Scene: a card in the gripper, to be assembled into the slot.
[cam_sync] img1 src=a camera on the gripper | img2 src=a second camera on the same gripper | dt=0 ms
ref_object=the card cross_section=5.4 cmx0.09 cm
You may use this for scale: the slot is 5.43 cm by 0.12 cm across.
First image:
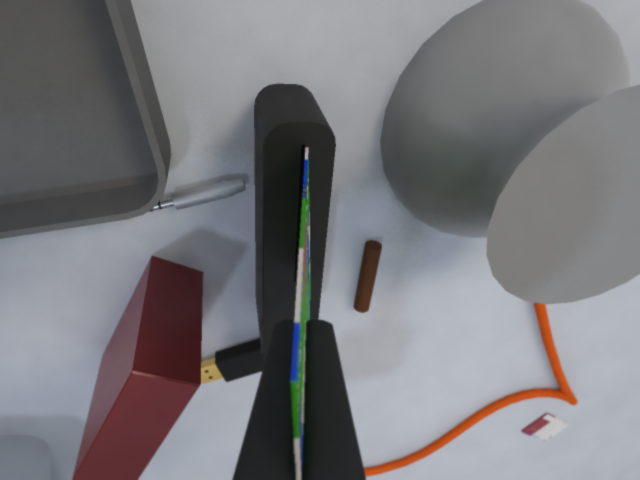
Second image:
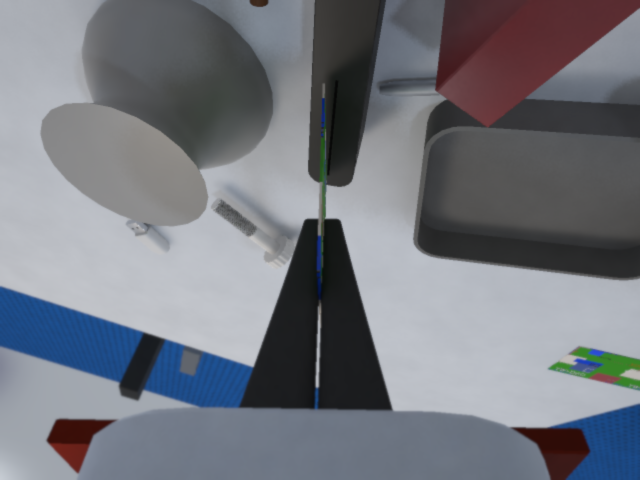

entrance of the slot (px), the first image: (299, 219)
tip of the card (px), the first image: (308, 222)
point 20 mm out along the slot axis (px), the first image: (309, 255)
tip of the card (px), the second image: (324, 135)
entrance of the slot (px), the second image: (331, 132)
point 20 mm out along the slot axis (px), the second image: (322, 164)
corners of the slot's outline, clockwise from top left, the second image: (335, 82), (338, 82), (329, 174), (326, 173)
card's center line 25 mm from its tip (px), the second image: (323, 177)
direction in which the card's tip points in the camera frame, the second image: [0.02, -0.82, 0.58]
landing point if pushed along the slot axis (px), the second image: (325, 132)
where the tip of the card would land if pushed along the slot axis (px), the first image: (307, 218)

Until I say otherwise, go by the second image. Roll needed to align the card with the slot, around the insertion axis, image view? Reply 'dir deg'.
cw 4

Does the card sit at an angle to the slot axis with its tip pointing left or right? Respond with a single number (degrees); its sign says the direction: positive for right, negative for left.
-11

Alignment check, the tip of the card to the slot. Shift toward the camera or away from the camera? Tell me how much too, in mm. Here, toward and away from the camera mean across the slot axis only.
0.6 mm toward

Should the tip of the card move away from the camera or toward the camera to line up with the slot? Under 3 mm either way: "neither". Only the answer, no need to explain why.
neither

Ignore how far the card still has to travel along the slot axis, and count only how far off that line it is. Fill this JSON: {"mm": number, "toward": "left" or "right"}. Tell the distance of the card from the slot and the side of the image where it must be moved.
{"mm": 2.7, "toward": "right"}

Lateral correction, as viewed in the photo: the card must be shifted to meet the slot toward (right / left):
Right

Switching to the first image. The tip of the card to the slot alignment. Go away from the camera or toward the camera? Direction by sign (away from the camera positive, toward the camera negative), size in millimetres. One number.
-0.6

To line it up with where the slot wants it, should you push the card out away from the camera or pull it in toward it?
Pull in

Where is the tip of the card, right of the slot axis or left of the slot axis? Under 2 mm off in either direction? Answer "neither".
right
